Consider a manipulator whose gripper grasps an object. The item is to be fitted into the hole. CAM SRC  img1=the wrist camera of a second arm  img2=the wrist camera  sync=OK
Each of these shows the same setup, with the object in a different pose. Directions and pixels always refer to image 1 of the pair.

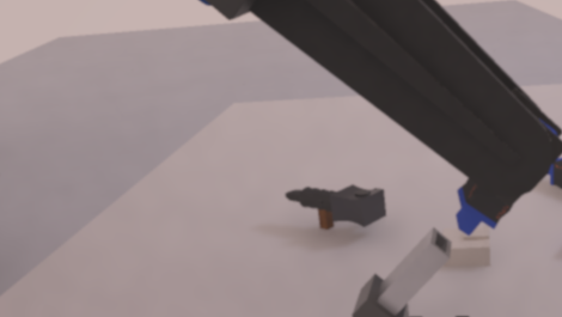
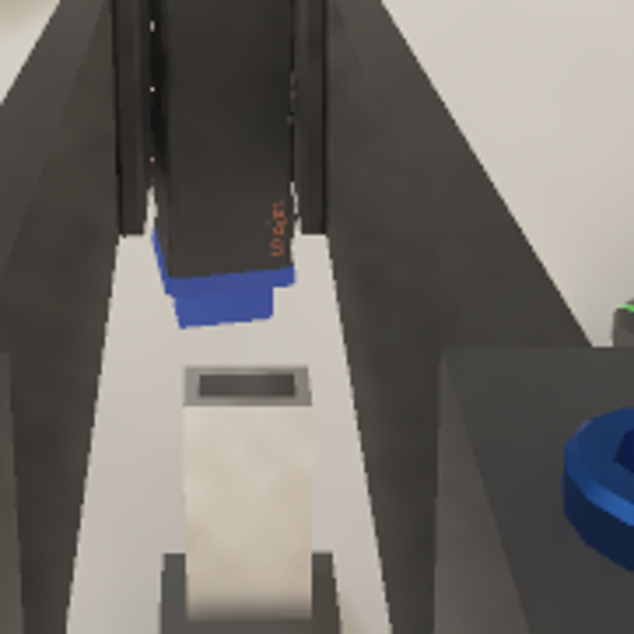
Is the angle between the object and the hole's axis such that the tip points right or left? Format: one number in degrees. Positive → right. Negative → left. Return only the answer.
+4
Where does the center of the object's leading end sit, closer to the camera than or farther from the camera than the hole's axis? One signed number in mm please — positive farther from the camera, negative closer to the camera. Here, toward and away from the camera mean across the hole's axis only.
+2
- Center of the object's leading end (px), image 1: (462, 225)
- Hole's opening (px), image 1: (441, 242)
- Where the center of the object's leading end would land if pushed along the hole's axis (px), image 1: (445, 242)

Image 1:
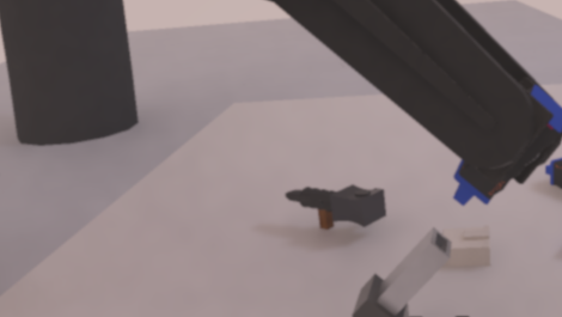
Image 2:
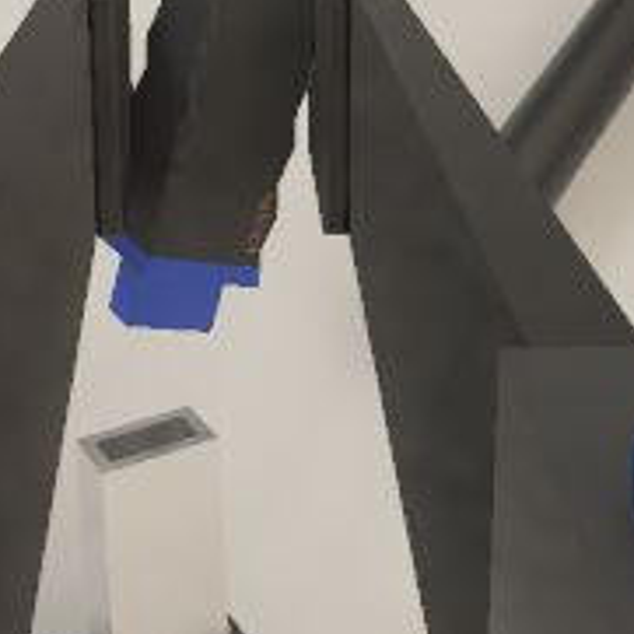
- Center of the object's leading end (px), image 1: (461, 193)
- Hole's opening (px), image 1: (441, 242)
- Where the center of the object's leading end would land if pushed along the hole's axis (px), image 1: (427, 230)

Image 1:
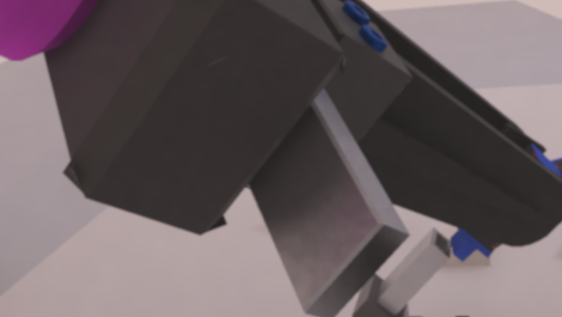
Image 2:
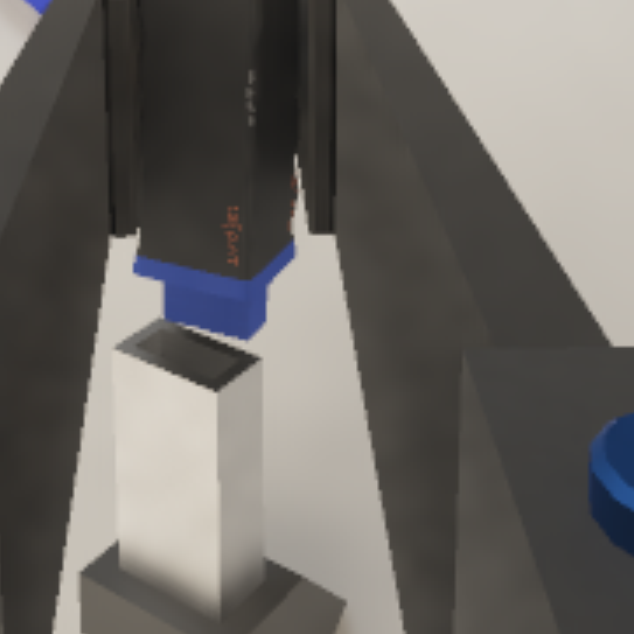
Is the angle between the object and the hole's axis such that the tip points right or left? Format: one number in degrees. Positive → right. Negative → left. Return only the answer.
-3
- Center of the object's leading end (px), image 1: (455, 250)
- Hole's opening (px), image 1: (441, 242)
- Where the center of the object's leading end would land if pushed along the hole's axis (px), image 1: (453, 252)

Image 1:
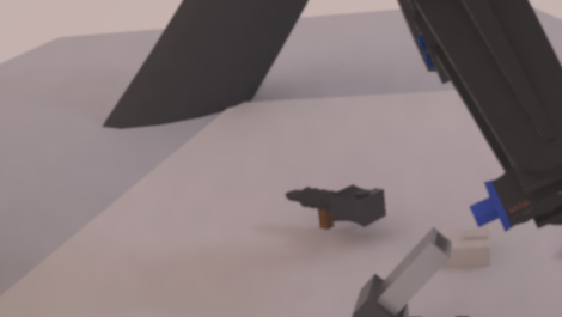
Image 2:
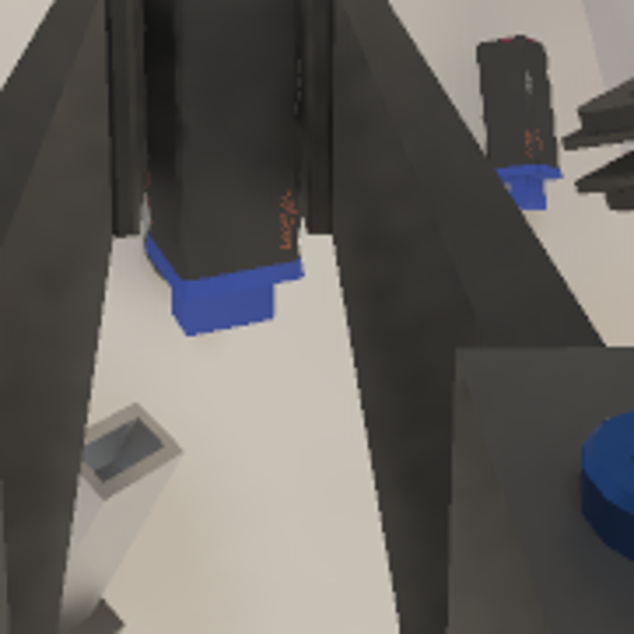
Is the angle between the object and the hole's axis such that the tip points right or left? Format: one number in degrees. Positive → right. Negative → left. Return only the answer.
-22
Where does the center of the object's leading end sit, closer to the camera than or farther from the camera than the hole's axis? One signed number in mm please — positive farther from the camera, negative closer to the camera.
-7
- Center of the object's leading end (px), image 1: (473, 217)
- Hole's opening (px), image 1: (441, 242)
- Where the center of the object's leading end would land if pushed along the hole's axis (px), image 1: (440, 252)

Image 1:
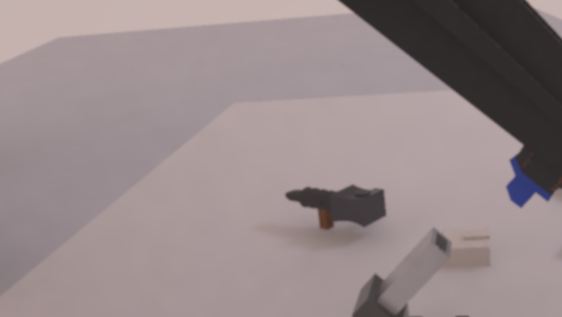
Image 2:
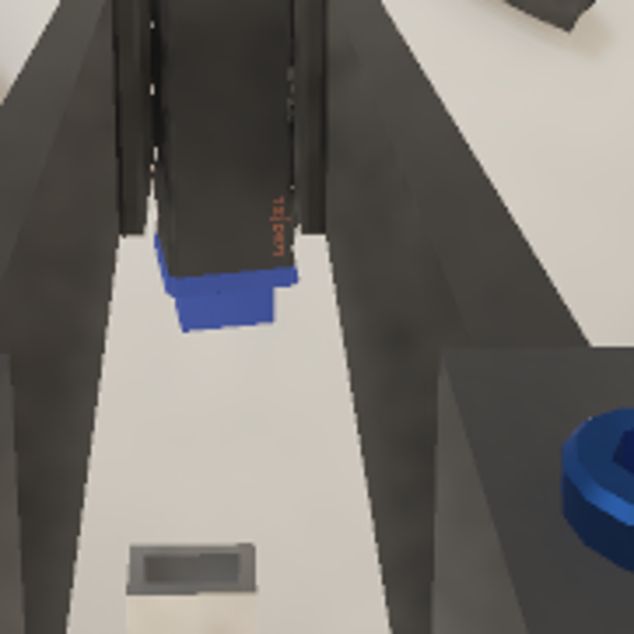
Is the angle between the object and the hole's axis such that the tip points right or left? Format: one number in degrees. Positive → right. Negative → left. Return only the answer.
+1
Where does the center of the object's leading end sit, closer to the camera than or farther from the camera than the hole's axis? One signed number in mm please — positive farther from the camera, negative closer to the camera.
-2
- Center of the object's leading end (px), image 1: (513, 197)
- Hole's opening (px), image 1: (441, 242)
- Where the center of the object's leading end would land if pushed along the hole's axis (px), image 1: (454, 258)

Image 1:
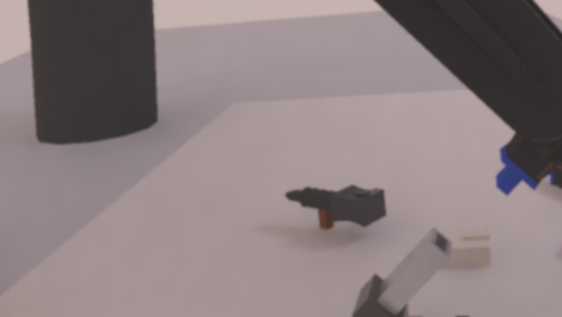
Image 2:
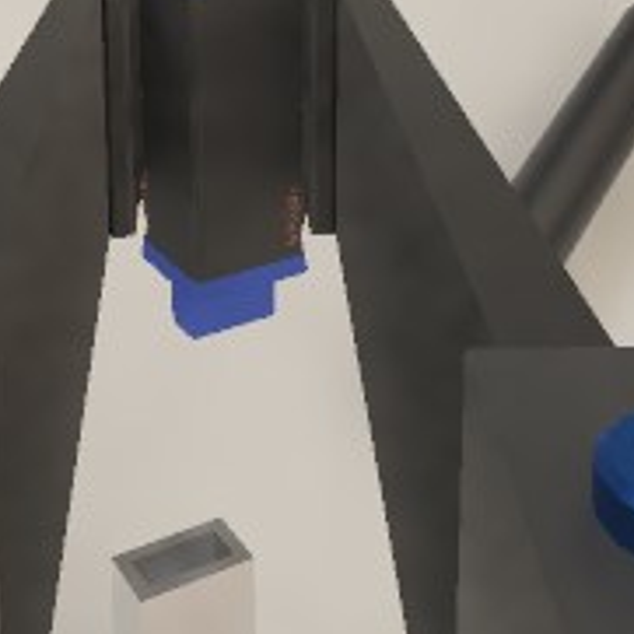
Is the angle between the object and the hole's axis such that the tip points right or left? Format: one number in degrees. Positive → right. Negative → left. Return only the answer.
0
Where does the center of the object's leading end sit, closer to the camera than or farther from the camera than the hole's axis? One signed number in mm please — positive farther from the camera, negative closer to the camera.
-5
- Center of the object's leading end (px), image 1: (501, 186)
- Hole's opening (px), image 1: (441, 242)
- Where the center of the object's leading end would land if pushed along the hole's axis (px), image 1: (440, 249)
